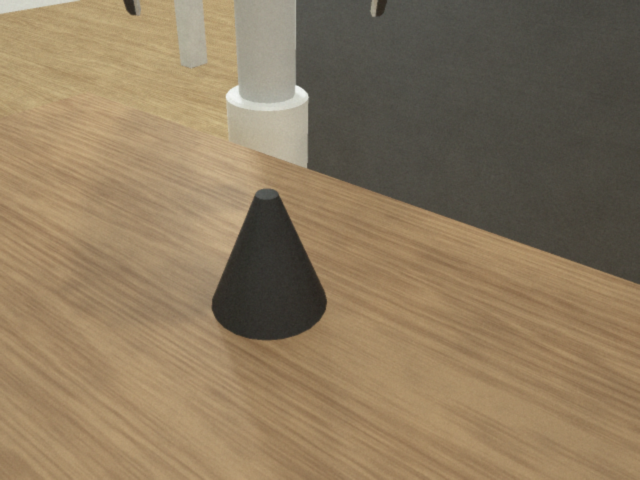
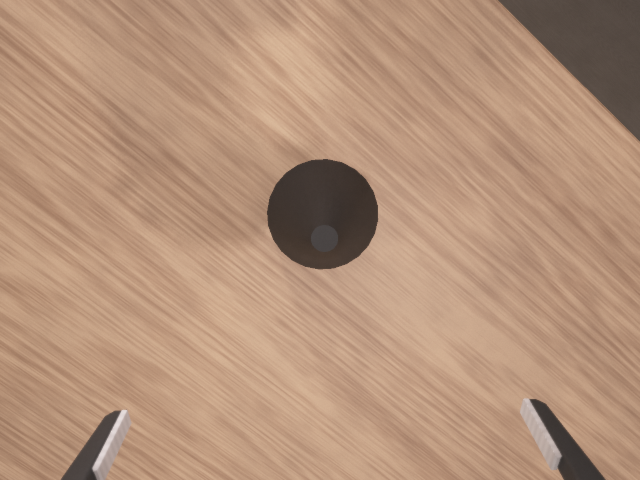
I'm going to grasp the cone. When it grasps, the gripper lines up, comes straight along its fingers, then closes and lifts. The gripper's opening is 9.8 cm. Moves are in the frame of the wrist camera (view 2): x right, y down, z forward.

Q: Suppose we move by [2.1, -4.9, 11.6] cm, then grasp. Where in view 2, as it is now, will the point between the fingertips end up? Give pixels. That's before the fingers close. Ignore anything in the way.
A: [362, 227]

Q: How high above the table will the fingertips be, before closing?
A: 5.4 cm

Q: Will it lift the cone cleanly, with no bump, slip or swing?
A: Yes

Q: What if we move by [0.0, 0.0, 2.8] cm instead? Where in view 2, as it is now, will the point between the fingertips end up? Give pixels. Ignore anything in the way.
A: [324, 374]

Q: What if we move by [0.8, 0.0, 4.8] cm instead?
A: [346, 356]
